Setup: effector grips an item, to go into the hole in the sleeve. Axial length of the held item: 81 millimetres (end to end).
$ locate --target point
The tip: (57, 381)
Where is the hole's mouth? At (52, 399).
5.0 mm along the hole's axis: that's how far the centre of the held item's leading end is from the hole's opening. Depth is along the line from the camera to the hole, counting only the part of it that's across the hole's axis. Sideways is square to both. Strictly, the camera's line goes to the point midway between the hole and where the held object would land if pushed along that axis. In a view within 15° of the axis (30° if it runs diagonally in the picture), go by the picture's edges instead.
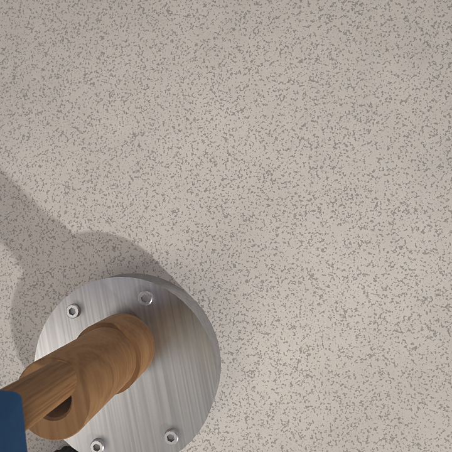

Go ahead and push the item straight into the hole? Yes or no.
No. Swing the item's back end 8 deg away from the camera, pivoting on its tip. Move the item 4 mm down in the image and 9 mm away from the camera. Then push it straight in.
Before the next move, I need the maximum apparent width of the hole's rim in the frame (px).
39 px
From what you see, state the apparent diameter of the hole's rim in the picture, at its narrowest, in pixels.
35 px
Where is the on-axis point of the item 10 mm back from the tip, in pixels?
(41, 391)
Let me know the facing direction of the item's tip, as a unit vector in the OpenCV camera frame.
[0.03, 0.10, 0.99]
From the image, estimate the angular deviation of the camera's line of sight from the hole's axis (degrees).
38 deg
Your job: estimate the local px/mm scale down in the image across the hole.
3.2
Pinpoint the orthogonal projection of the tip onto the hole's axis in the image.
(42, 406)
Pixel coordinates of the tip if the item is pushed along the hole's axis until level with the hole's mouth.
(66, 374)
